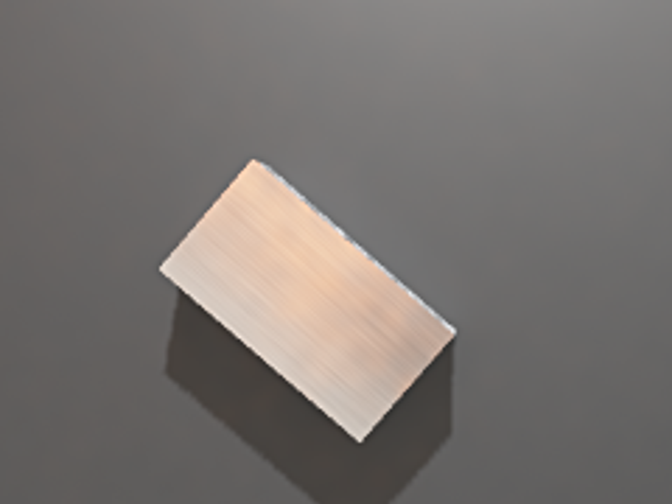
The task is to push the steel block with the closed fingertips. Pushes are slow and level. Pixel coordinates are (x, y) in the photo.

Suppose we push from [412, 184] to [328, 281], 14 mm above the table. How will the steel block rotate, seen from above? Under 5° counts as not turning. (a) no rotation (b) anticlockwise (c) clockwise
a
